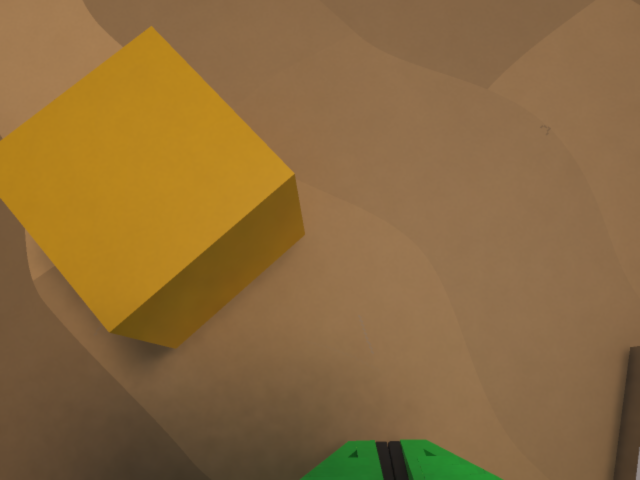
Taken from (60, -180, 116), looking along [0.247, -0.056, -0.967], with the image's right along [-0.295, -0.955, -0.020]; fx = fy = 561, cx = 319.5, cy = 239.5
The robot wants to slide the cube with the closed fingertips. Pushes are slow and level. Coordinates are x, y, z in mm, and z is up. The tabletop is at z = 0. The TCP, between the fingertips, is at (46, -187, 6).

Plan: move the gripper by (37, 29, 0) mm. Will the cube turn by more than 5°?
Yes.
